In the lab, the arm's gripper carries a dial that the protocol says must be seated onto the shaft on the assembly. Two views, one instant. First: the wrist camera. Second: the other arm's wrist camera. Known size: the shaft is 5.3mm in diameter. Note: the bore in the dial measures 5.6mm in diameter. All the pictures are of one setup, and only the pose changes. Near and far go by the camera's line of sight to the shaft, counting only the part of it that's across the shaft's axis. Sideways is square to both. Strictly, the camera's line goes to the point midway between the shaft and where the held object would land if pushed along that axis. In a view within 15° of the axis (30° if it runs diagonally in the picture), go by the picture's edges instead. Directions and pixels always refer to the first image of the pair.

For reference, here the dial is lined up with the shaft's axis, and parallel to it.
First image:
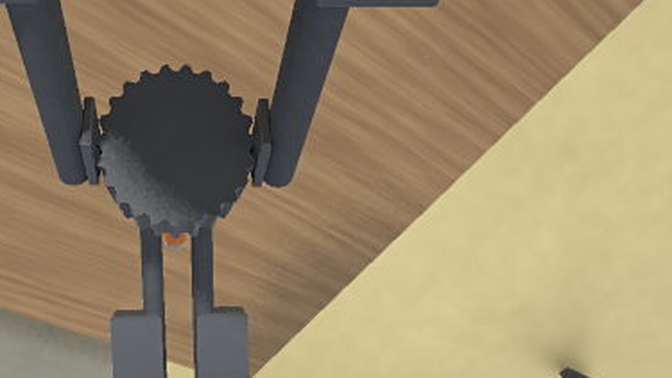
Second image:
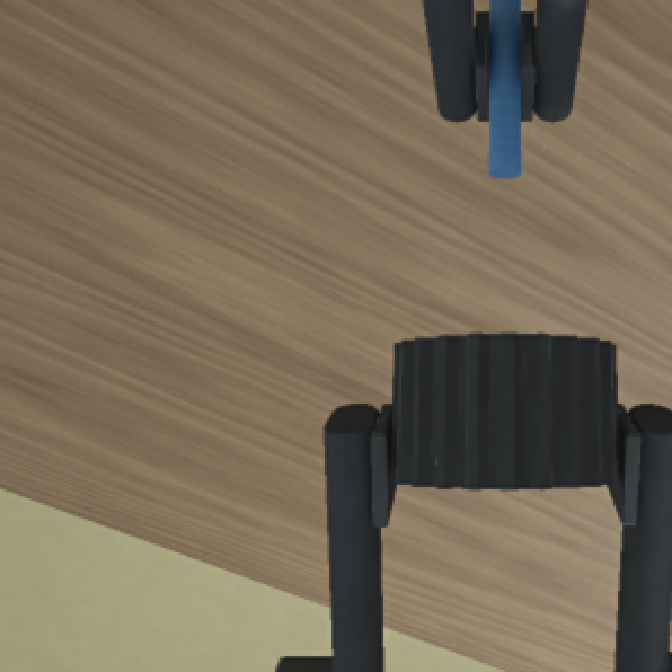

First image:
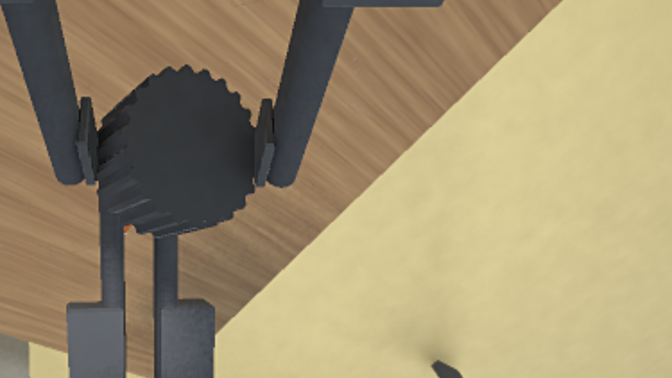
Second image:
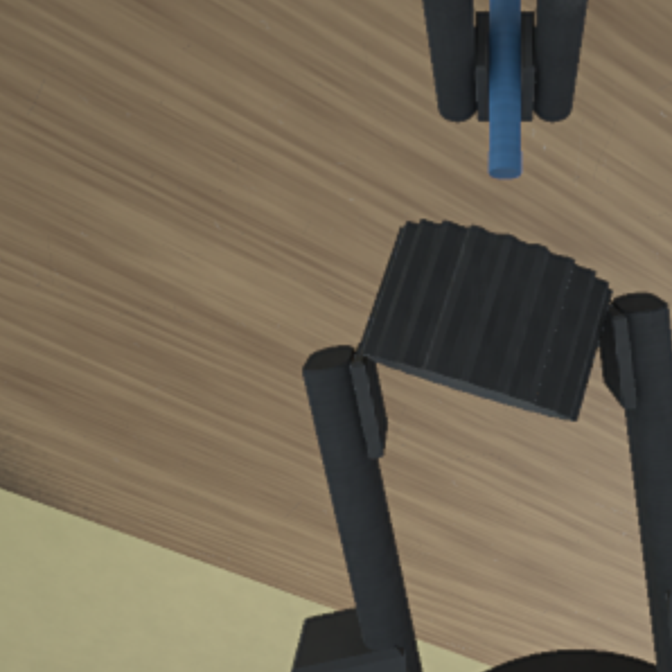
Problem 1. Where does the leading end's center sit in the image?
(156,168)
